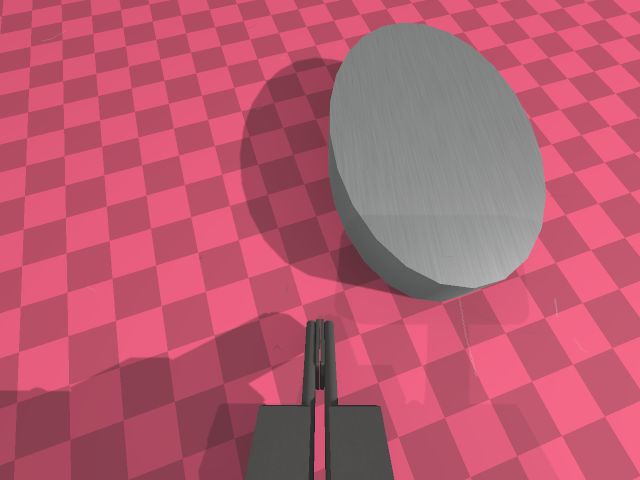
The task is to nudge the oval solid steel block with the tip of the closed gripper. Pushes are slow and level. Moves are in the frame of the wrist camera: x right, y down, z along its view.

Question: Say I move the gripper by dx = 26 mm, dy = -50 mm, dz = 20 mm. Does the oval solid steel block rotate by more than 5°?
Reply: No.
